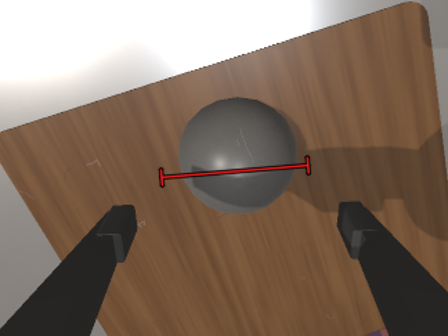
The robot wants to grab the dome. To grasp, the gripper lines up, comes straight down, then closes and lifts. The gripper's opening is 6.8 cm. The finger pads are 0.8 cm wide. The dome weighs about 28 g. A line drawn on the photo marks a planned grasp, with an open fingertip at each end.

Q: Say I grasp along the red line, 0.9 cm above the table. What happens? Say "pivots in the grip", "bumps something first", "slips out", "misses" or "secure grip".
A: secure grip
